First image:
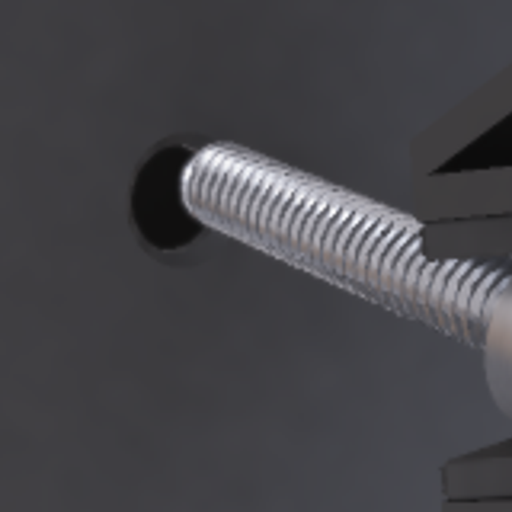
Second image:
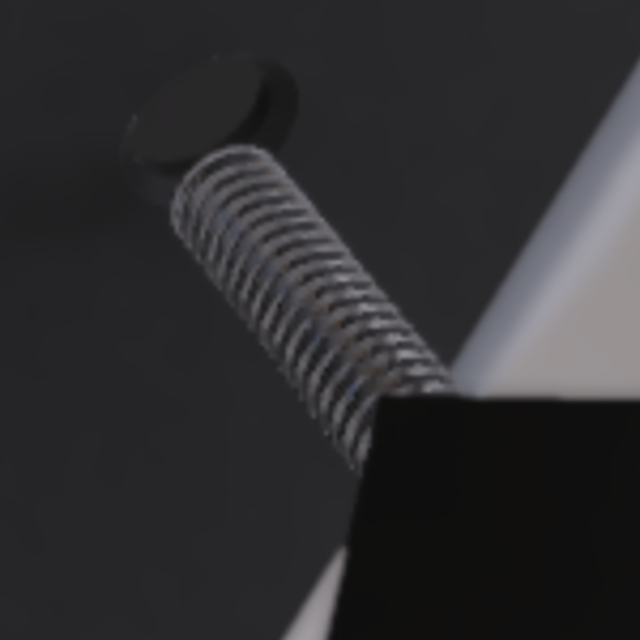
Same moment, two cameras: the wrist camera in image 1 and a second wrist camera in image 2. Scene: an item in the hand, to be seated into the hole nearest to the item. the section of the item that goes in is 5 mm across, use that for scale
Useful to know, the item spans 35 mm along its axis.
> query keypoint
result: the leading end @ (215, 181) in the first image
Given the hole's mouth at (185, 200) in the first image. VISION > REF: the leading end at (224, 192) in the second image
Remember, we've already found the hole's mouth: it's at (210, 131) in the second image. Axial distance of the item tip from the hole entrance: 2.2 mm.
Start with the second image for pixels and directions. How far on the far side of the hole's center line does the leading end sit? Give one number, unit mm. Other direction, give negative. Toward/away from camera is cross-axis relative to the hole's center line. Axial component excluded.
+1.0
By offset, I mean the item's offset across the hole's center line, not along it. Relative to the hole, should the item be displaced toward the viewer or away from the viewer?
Toward the viewer
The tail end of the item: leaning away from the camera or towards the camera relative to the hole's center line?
Towards
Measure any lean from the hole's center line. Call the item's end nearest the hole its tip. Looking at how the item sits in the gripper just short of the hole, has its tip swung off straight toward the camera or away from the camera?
Its tip has swung 9.0° away from the camera.
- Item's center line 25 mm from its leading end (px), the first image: (492, 302)
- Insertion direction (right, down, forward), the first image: [-0.65, -0.08, 0.76]
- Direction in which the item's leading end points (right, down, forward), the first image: [-0.64, -0.24, 0.73]
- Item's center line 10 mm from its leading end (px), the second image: (333, 334)
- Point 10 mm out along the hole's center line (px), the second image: (323, 297)
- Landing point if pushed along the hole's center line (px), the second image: (200, 157)
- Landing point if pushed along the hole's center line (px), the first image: (194, 179)
